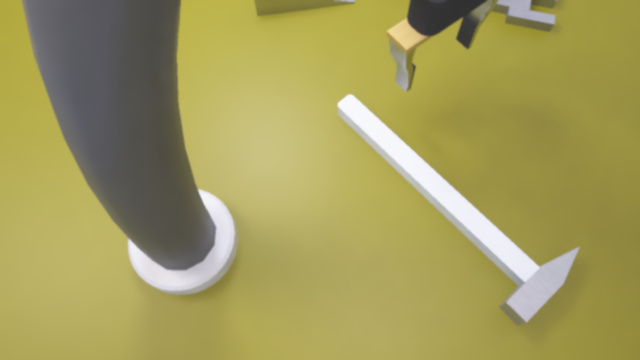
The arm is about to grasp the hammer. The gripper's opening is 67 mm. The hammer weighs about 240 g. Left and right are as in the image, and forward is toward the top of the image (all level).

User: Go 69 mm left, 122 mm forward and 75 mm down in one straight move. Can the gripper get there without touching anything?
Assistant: No.
